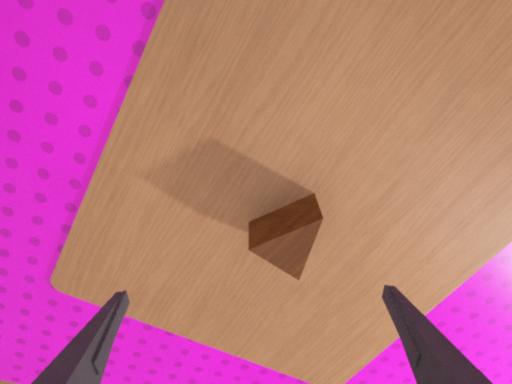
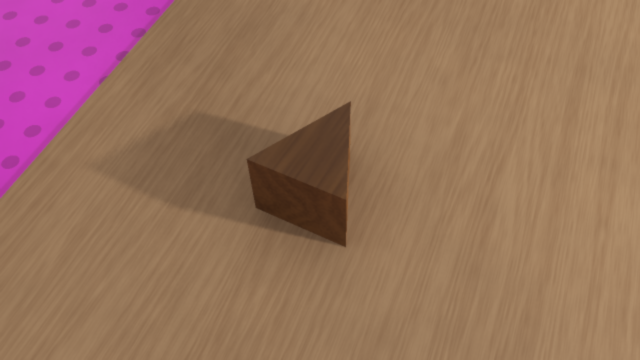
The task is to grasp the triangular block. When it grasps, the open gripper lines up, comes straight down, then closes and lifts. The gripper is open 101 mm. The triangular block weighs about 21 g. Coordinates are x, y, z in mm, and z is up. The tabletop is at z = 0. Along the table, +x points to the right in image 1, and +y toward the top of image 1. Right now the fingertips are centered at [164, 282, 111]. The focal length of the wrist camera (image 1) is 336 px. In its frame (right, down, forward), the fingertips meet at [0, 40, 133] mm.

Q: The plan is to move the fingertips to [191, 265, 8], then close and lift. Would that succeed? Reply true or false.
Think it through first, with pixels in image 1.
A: Open fingertips: [219, 202] and [365, 199]
Their height above the table: 8 mm
Way in: clear.
The fingers overlap it by 25 mm from their tips.
Width at the pads: 13 mm
Once gripped, the pads press on it about 25° from head-on.
Weight: about 21 g
Center of mass: [287, 235], 28 mm horizontally from the middle of where it's gripped
The pads can hold that.
Answer: true

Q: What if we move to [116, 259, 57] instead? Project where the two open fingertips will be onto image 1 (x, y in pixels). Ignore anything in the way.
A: [80, 255] and [258, 251]
